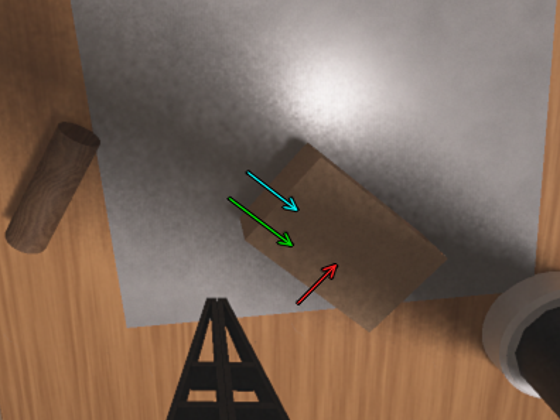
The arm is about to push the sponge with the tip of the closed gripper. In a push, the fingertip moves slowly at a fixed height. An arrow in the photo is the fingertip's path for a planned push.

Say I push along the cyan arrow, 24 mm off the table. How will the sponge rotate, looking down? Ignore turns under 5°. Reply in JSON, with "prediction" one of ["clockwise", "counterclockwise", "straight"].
{"prediction": "straight"}

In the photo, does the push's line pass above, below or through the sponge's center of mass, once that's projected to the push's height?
Through it

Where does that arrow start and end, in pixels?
From (248, 172) to (296, 209)
